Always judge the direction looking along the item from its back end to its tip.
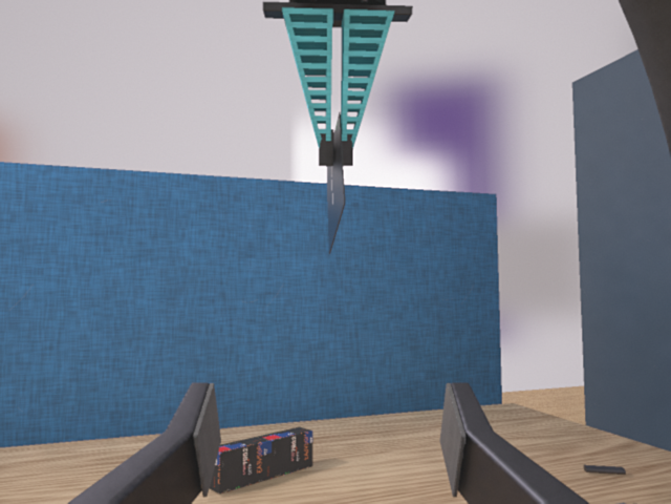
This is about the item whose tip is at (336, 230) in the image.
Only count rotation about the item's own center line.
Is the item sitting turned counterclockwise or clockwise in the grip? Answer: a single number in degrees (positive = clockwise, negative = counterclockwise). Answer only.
-8
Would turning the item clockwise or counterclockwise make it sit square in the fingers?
clockwise
